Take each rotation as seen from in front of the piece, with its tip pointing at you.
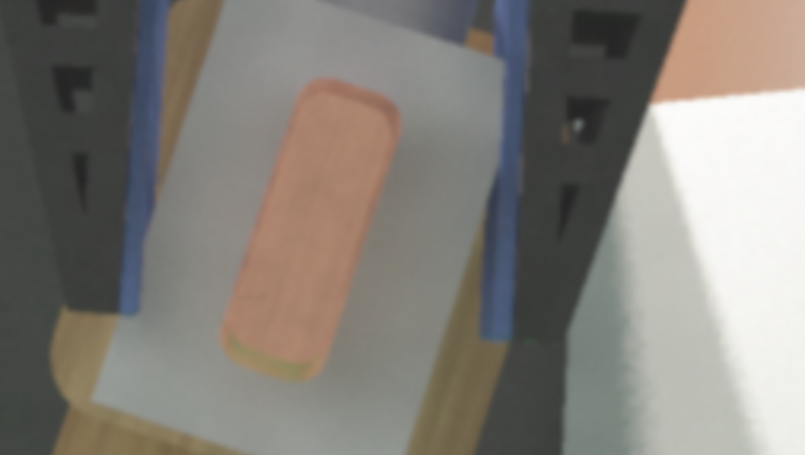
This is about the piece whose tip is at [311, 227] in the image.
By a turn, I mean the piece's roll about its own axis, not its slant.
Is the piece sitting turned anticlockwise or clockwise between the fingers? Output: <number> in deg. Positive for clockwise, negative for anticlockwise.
+14.8

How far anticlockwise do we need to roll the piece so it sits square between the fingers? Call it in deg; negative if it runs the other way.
+14.8
